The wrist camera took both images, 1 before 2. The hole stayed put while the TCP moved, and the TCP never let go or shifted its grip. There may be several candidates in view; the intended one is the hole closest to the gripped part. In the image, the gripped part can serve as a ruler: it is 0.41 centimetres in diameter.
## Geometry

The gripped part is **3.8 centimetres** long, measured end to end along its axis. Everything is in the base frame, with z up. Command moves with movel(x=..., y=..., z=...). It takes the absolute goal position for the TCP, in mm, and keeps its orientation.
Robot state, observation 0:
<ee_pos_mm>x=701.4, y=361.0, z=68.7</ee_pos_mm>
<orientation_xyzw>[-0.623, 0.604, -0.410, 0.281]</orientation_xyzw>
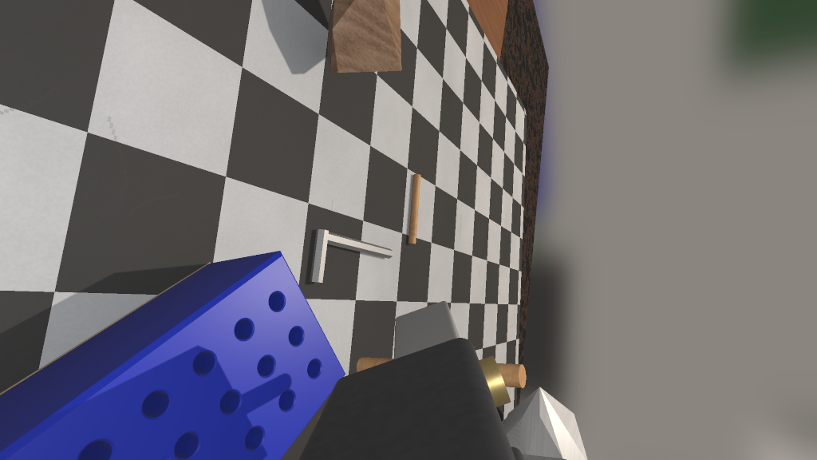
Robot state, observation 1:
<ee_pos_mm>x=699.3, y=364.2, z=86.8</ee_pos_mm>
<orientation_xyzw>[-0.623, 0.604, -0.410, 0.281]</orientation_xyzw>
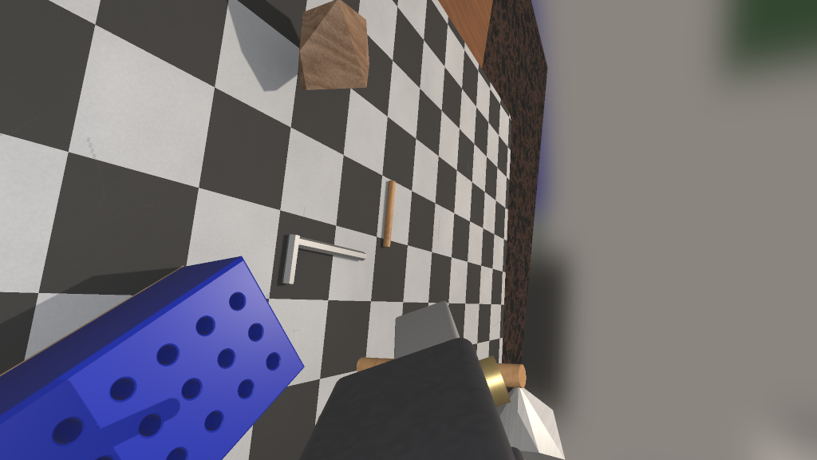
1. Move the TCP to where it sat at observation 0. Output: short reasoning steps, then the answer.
Now at x=699.3, y=364.2, z=86.8
Move by x=2.1, y=-3.2, z=-18.1
x: 699.3 + 2.1 = 701.4
y: 364.2 - 3.2 = 361.0
z: 86.8 - 18.1 = 68.7
=> movel(x=701.4, y=361.0, z=68.7)
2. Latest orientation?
[-0.623, 0.604, -0.410, 0.281]
